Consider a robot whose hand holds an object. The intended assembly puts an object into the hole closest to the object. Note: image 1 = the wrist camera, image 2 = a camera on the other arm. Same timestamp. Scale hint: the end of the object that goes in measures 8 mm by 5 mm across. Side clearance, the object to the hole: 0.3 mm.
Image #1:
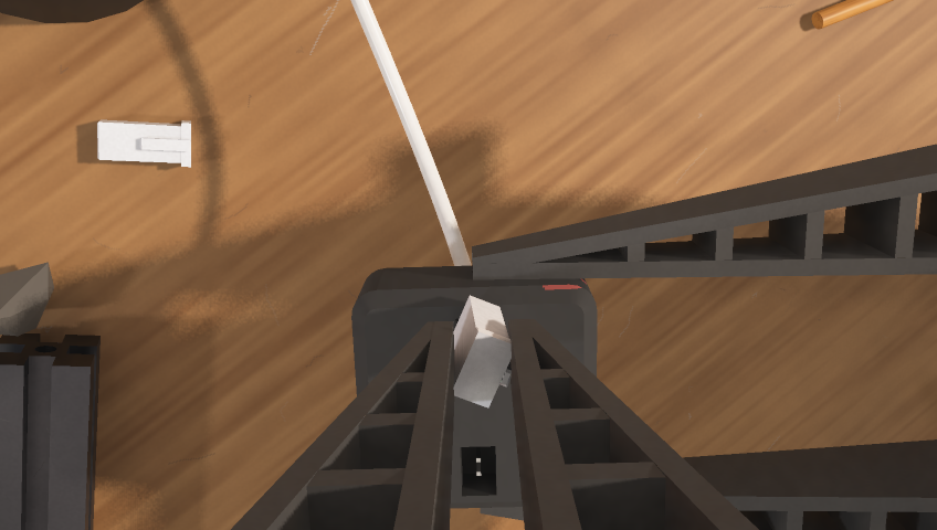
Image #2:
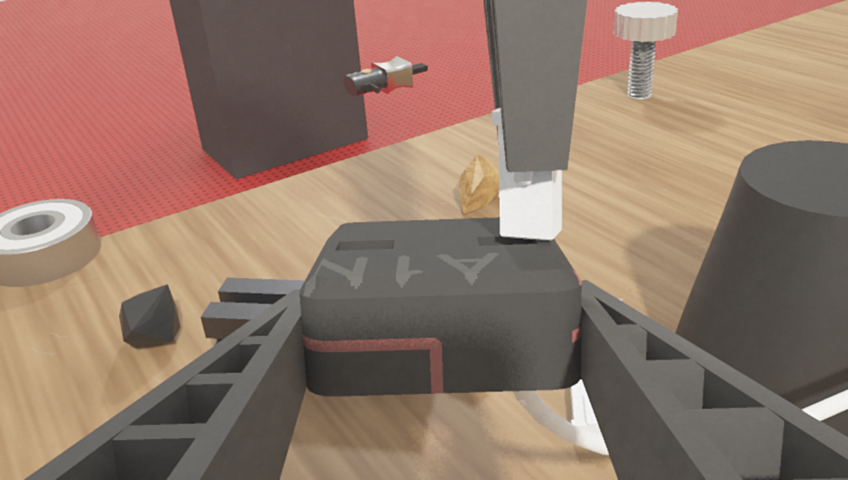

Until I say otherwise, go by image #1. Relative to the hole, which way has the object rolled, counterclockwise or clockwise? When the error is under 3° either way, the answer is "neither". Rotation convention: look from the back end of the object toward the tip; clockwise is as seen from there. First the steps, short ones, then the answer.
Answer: Across its tip, its midline runs from [459, 317] to [489, 329]
Matched to the hole, that would run from [458, 324] to [490, 322]
So it's rolled about 25° clockwise
=> clockwise
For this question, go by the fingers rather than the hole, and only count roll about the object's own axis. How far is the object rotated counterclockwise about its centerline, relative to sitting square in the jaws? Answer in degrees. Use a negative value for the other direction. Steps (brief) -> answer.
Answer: Across its tip, its midline runs from [459, 317] to [489, 329]
Square in the fingers, that would run from [458, 324] to [490, 322]
So it's rolled about 25° clockwise
=> -25
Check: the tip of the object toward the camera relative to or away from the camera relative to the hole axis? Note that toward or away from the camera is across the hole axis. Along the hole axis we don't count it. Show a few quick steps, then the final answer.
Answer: Image #1: tip at [474, 323], hole at [474, 345]
Image #2: tip at [531, 234], hole at [506, 240]
Let g be the gap along the axis, d the offset away from image #1's camera, and s the offset to the right in image #1
s ≈ 0.0 mm
In image #1 it looks -3.3 mm out along the axis: 0.33 g + 0.94 d = -3.3
In image #2 it looks 0.9 mm out along the axis: 0.97 g - 0.02 d - 0.24 s = 0.9
Solving: g = 0.8 mm, d = -3.8 mm
=> toward
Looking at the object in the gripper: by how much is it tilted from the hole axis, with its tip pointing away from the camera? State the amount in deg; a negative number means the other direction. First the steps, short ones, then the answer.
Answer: If it were straight, the object would be seen about 18° from end-on
It's seen about 19° from end-on
Its back end leans 19 - 18 = 1° away from the camera, so its tip points toward the camera
=> -1
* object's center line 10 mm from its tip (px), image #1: [478, 346]
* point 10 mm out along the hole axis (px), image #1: [474, 368]
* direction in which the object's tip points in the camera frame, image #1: [-0.05, -0.26, 0.96]
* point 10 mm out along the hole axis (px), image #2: [505, 175]
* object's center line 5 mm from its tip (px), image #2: [530, 202]
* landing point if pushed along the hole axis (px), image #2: [531, 239]
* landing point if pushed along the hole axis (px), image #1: [474, 322]
